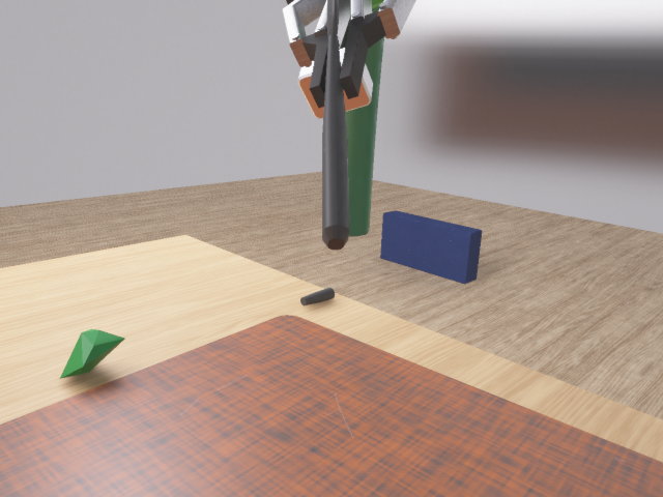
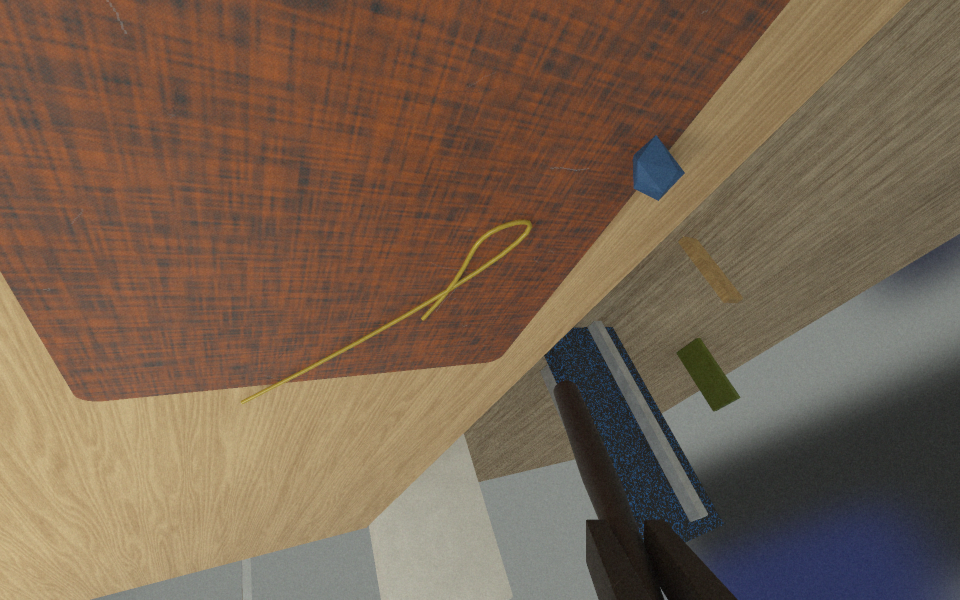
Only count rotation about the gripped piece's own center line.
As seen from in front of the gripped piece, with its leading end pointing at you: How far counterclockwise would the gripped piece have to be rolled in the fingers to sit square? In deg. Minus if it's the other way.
27

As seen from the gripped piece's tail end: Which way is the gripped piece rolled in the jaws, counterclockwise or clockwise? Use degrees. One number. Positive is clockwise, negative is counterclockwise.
-27

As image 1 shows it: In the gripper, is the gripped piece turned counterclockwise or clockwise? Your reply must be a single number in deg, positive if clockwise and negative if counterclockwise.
27
